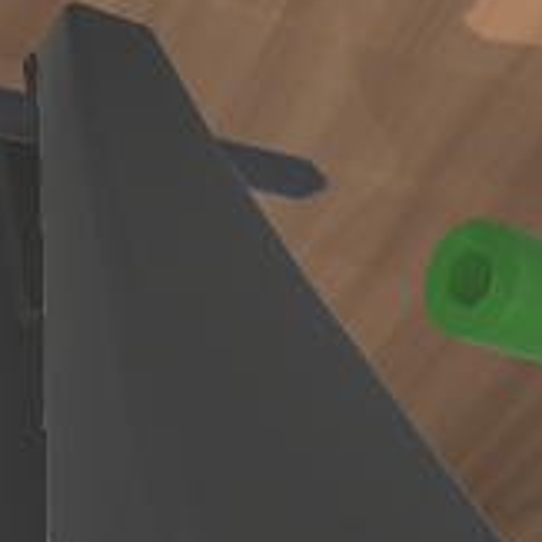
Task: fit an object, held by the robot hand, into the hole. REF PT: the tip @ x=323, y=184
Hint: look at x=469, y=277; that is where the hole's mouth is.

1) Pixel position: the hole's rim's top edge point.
x=478, y=249
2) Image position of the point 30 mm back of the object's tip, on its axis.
x=15, y=114
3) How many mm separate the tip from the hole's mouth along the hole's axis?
12.2 mm
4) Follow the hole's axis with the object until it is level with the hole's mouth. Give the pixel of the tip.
x=433, y=218
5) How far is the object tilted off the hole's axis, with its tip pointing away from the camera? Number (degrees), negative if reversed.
-3
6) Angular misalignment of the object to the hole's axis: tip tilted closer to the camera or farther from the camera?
closer
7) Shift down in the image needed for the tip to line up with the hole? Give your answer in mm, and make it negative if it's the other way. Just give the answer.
4.1
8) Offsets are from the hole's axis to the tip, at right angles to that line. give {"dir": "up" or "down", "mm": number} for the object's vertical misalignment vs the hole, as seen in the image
{"dir": "up", "mm": 4.1}
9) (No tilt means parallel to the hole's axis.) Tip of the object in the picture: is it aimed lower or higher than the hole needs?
higher
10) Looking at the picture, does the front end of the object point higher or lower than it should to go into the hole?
higher
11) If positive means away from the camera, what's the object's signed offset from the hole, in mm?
+6.8 mm
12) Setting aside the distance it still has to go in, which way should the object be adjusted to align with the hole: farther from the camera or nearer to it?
Nearer
